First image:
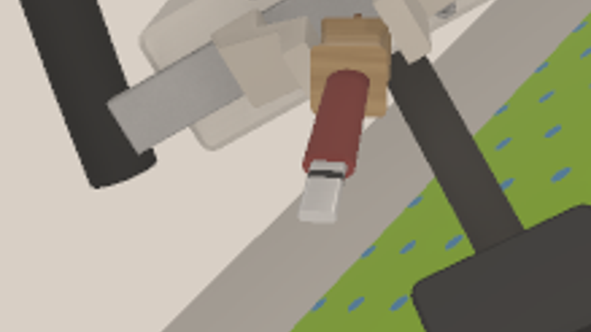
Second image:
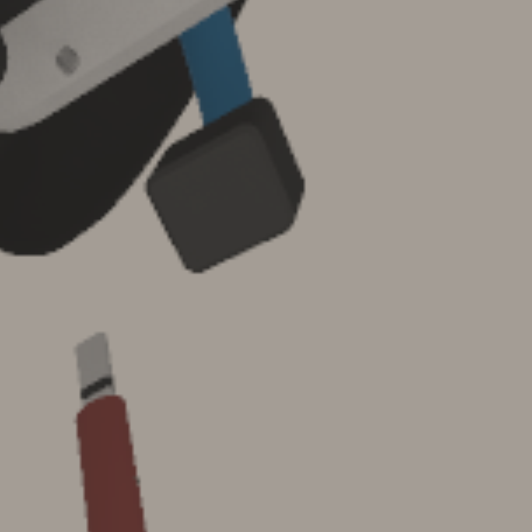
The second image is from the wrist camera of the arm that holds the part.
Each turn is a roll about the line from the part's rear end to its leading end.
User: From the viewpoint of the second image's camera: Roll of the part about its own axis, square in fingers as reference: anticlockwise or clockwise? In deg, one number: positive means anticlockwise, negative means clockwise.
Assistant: 30
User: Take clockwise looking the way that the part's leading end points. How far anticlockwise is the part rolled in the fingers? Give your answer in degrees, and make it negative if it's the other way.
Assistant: 30
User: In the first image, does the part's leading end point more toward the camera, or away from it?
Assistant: toward
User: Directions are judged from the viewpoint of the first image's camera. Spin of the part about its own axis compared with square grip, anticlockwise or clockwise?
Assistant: clockwise
